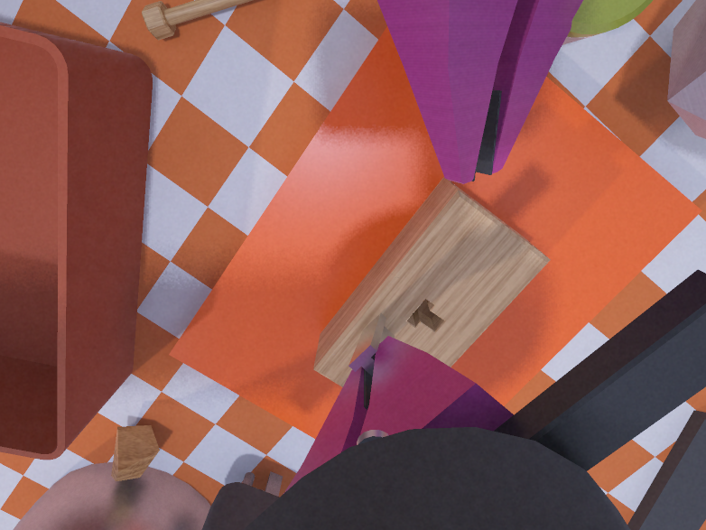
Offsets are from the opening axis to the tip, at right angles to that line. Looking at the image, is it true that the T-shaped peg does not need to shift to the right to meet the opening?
No

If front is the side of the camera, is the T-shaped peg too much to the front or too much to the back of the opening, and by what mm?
Too much to the back, 1.0 mm.

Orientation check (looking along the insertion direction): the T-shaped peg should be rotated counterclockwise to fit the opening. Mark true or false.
True

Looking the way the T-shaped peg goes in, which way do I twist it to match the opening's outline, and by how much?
Counterclockwise, 6°

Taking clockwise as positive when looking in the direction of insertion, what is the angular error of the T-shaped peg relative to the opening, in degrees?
6°

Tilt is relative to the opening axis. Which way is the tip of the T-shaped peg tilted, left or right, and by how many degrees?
Right, 6 degrees

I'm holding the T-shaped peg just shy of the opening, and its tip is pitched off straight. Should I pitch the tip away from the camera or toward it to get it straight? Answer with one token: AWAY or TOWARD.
TOWARD

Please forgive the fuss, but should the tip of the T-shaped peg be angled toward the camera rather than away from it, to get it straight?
Yes
